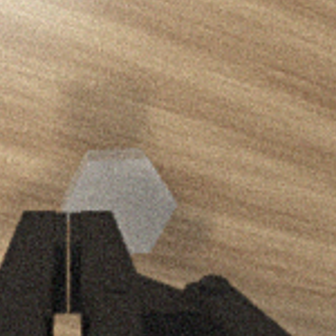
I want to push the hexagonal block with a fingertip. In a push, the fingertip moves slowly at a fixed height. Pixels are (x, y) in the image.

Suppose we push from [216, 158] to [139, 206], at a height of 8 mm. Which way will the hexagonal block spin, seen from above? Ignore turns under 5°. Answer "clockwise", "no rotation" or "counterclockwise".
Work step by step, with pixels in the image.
In the image, it goes mostly left.
The center of mass is at [117, 201].
The push's line passes below the center of mass.
Pushing left, below the center of mass, turns it clockwise.
Answer: clockwise
